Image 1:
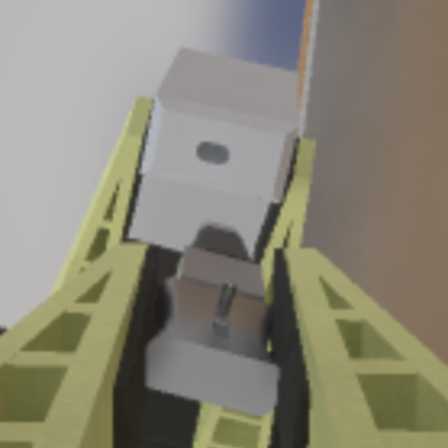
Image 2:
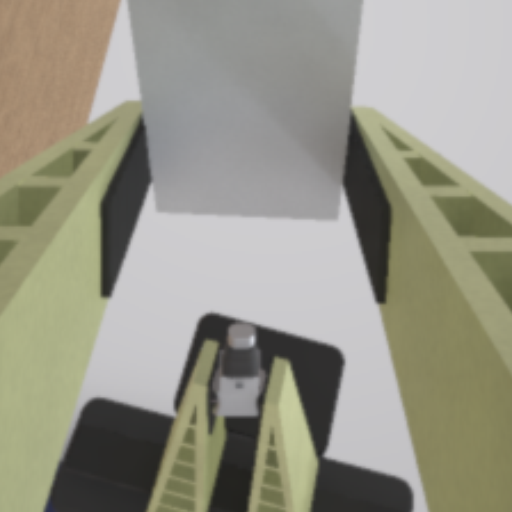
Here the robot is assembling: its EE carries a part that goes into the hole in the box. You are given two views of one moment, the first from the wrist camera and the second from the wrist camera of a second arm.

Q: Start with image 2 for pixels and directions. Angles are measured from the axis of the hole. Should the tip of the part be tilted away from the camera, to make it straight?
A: Yes

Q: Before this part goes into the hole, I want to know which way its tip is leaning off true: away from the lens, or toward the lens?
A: Toward the lens

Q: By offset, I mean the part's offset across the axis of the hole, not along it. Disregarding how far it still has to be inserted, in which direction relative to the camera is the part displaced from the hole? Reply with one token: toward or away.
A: away

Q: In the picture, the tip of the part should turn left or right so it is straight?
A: left

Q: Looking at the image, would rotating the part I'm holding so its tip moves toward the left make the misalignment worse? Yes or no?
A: No

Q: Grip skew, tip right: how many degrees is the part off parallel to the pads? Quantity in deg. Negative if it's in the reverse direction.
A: -1

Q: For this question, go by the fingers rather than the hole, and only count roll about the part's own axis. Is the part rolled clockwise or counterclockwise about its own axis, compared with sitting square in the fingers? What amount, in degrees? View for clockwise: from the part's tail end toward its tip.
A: 14° clockwise

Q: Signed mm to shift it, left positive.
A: -3.1 mm

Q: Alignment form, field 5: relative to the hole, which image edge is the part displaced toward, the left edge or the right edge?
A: Left edge
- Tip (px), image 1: (218, 235)
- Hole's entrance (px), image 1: (212, 153)
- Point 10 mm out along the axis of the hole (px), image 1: (208, 168)
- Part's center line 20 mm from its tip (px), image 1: (216, 288)
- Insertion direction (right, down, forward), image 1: [0.05, -0.27, 0.96]
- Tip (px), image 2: (241, 331)
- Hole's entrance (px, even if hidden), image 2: (256, 184)
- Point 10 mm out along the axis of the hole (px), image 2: (256, 221)
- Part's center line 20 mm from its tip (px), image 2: (239, 367)
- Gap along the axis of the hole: 63.1 mm
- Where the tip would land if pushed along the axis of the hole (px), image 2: (236, 145)
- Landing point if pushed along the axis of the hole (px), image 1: (241, 117)

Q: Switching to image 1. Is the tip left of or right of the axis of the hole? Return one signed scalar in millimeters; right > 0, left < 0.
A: 3.7
